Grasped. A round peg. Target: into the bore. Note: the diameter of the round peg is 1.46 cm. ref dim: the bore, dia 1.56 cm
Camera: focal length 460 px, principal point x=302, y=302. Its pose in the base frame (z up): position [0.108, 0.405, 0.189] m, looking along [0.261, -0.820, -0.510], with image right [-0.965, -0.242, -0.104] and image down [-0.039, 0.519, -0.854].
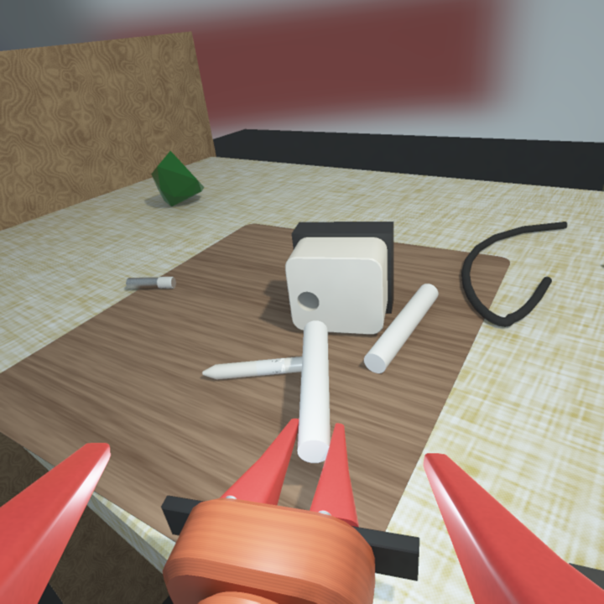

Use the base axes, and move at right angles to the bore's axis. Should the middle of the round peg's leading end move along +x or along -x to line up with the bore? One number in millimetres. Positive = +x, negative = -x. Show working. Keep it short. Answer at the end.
Move right ≈ -11.7 mm, along [-0.91, 0.00, -0.41]
Move to the far side ≈ 5.2 mm, along [0.41, 0.00, -0.91]
x: -11.7 × -0.91 + 5.2 × 0.41 = 12.8 mm
Final answer: 12.8
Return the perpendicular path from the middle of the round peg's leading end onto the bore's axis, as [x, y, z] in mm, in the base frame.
[12.8, 0.0, 0.0]
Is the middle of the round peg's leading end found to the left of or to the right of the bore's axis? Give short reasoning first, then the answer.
Tip at x=315, y=330, bore at x=308, y=301
Gap along the axis ≈ 33.7 mm
Pushed straight in, it lands at x=326, y=302
Its miss has a component of 17.2 px right
Scale that way ≈ 1.47 px/mm
Offset = 17.2 / 1.47 = 11.7 mm
Final answer: Right
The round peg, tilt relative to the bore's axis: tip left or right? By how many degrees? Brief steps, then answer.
Tip at x=315, y=330
50 mm back along its center line: x=314, y=384
If it were straight, that would be at x=295, y=384
The difference has a component of 18.3 px right
At about 1.9 px/mm, that's 18.3 / 1.9 = 9.6 mm
Its rear end leans asin(9.6 / 50) = 11° that way, so its tip points left
Final answer: Left, 11°
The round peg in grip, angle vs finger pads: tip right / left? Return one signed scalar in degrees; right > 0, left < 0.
-12
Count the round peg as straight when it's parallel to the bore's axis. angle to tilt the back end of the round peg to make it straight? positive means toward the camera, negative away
-5°
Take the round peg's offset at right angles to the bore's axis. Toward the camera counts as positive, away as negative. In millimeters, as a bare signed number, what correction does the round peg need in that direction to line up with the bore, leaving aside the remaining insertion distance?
-5.2
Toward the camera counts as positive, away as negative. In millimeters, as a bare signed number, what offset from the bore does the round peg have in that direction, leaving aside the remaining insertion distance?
5.2
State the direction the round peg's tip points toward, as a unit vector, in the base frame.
[0.21, -0.98, 0.00]
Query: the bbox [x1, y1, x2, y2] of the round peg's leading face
[303, 320, 327, 340]
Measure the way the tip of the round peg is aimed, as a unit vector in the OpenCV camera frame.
[0.03, -0.51, 0.86]
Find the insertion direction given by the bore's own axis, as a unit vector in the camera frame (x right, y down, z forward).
[0.24, -0.52, 0.82]
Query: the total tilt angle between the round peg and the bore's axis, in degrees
12°
